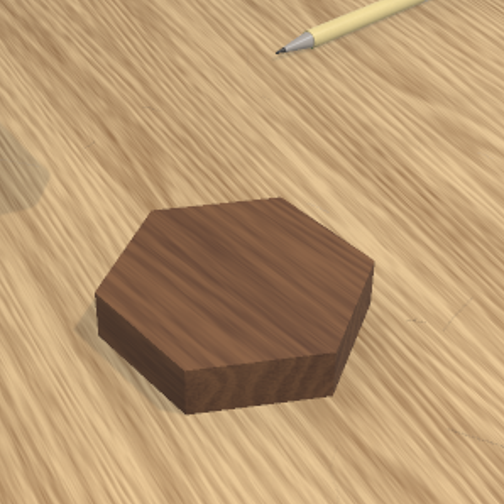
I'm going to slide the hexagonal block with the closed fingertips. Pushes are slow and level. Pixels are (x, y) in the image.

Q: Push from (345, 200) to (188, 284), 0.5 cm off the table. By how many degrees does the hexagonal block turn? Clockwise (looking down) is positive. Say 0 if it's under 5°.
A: -23
